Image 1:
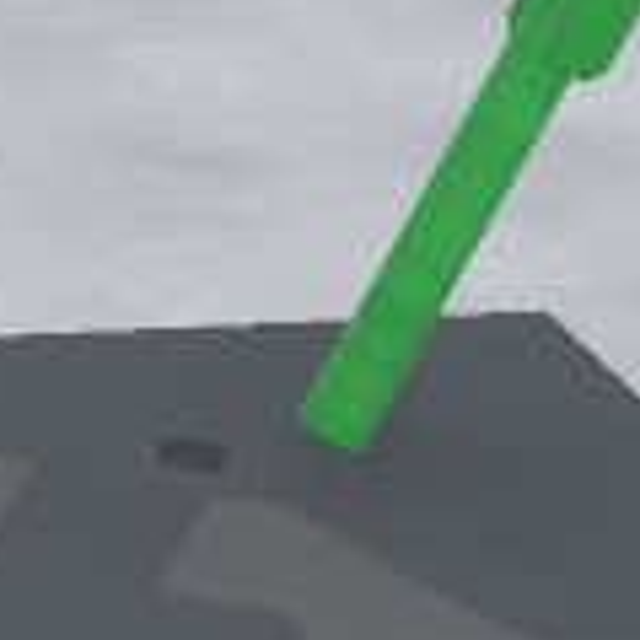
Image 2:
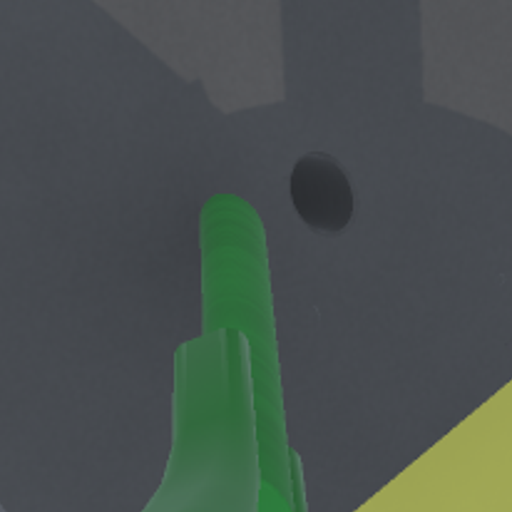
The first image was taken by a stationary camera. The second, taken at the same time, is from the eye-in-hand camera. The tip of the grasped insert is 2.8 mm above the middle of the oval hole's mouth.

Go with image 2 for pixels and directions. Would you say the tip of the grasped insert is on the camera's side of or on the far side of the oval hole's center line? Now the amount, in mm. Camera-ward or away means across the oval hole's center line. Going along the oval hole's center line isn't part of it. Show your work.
Image 2: tip at (232, 229), oval hole at (323, 194)
Image 1: tip at (328, 435), oval hole at (193, 451)
Let g be the gap along the axis, d the offset away from image 2's camera, and s the offset downward in image 2
s ≈ 5.6 mm
In image 2 it looks -9.1 mm out along the axis: 0.44 g + 0.9 d - 0.03 s = -9.1
In image 1 it looks 2.5 mm out along the axis: 0.93 g + 0.17 d + 0.33 s = 2.5
Solving: g = 2.8 mm, d = -11.3 mm
=> camera's side, 11.3 mm
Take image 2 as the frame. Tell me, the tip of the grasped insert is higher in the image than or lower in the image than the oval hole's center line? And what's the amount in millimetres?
lower, 5.6 mm
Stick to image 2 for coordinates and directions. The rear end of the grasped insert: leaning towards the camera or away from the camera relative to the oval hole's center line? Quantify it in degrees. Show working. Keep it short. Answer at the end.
Tip at (232, 229)
20 mm back along its center line: (237, 304)
If it were straight, that would be at (311, 246)
The difference has a component of 52.4 px towards the camera
At about 9.09 px/mm, that's 52.4 / 9.09 = 5.8 mm
Its rear end leans asin(5.8 / 20) = 17° that way, so its tip points away from the camera
=> towards, 17°
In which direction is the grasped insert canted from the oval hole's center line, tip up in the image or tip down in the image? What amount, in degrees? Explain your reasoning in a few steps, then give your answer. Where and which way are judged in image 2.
Tip at (232, 229)
20 mm back along its center line: (237, 304)
If it were straight, that would be at (311, 246)
The difference has a component of 70.5 px down in the image
At about 10.07 px/mm, that's 70.5 / 10.07 = 7.0 mm
Its rear end leans asin(7.0 / 20) = 20° that way, so its tip points up in the image
=> up, 20°
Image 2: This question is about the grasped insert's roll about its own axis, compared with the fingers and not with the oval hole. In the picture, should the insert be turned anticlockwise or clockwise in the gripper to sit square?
clockwise
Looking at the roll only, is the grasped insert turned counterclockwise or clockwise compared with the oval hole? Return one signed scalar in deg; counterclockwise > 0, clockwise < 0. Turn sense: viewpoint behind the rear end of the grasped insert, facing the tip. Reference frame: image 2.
-3
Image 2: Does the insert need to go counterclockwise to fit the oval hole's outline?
Yes
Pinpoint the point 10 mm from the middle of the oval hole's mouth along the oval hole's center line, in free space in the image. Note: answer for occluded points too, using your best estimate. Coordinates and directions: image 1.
(200, 353)
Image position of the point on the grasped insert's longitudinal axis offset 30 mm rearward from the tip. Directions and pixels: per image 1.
(483, 159)
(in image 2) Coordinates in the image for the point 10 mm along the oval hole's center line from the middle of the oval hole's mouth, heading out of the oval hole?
(364, 201)
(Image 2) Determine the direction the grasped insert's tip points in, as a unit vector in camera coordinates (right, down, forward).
[0.00, -0.46, 0.89]
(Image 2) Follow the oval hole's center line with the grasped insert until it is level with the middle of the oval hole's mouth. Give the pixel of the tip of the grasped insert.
(222, 226)
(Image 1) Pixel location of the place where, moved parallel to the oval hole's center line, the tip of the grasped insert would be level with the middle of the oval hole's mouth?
(326, 462)
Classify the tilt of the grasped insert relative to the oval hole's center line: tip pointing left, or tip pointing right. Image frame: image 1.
left
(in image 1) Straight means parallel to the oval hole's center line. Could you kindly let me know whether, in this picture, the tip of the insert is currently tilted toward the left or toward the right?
The tip is tilted toward the left.
